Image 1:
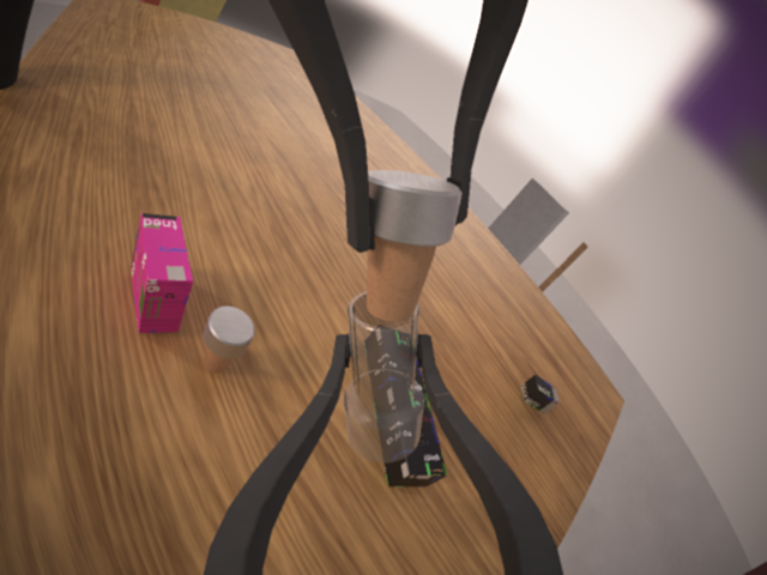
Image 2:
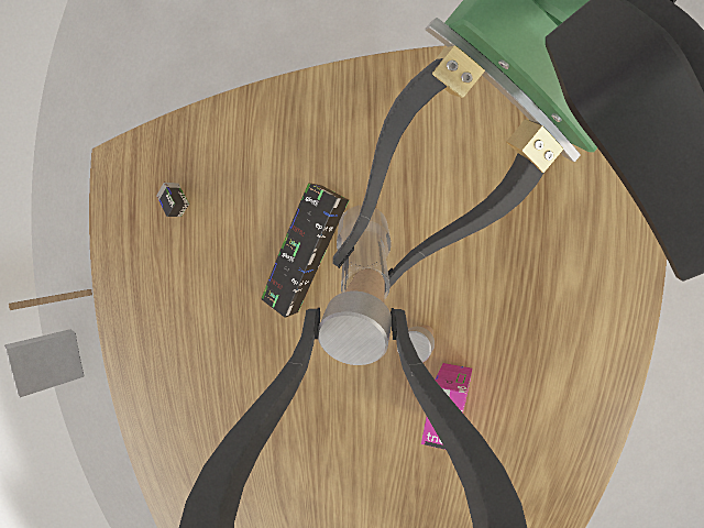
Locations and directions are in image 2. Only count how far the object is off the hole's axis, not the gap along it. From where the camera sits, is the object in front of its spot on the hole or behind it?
in front
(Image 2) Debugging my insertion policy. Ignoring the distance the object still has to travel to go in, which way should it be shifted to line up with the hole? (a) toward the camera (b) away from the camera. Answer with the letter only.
b
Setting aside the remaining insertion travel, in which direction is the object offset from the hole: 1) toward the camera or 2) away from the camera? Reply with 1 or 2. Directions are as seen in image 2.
1
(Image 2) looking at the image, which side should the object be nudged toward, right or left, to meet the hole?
left
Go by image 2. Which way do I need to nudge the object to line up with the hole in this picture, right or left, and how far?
Left, 1.9 mm
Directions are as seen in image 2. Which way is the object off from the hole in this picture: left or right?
right
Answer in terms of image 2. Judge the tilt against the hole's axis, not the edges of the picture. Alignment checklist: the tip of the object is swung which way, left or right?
right
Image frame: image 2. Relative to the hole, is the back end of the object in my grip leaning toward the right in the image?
No
